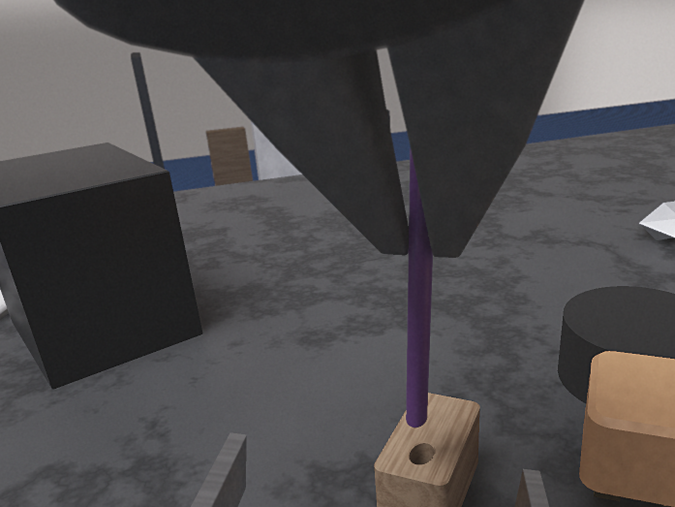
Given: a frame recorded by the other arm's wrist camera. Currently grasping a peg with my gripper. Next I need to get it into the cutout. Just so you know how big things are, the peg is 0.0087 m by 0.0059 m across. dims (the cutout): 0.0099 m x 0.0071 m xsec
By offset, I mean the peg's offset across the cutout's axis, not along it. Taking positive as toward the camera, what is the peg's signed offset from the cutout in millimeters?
+3.3 mm
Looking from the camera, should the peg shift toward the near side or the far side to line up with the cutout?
Far side
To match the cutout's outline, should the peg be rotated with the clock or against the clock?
with
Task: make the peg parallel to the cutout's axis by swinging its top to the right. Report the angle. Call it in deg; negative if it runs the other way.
-2
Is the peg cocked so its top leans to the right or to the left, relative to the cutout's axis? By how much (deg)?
2° right
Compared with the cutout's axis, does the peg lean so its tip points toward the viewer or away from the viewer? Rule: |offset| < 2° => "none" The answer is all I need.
none
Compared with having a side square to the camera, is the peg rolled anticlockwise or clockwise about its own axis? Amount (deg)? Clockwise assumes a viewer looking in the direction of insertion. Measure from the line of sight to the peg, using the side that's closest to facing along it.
10° clockwise
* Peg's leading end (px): [416, 419]
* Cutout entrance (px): [421, 453]
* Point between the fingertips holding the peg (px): [421, 246]
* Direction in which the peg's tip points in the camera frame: [0.00, 0.88, 0.48]
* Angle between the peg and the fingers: 33°
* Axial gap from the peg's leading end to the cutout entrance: 15.1 mm
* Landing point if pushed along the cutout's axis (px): [417, 460]
